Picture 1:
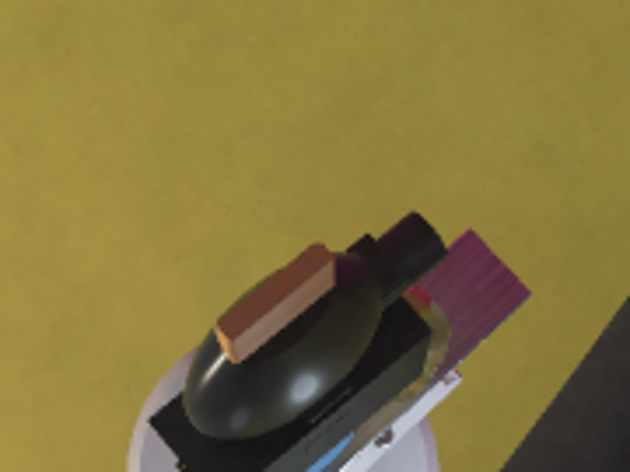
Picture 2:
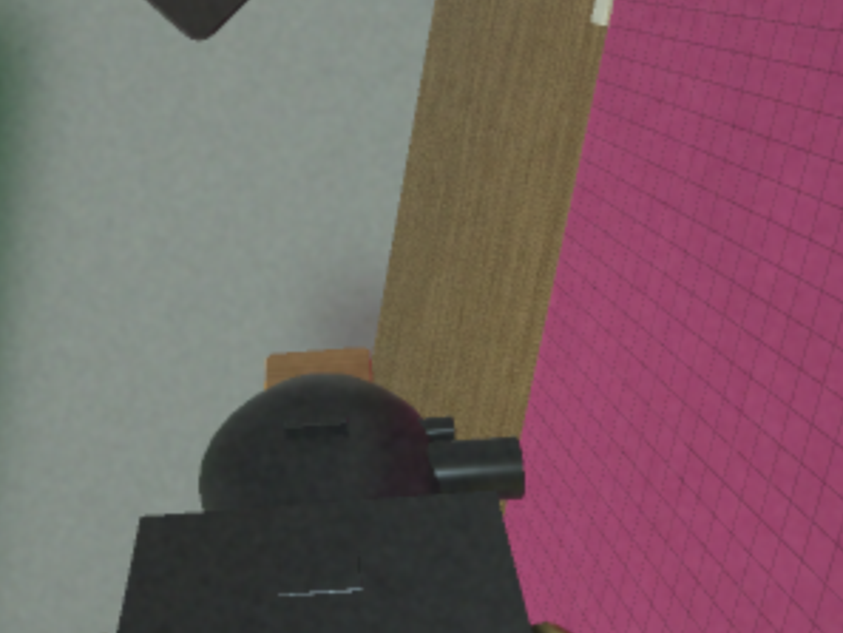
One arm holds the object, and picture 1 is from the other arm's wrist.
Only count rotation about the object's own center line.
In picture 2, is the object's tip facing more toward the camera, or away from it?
away
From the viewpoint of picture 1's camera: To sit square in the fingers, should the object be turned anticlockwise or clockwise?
anticlockwise
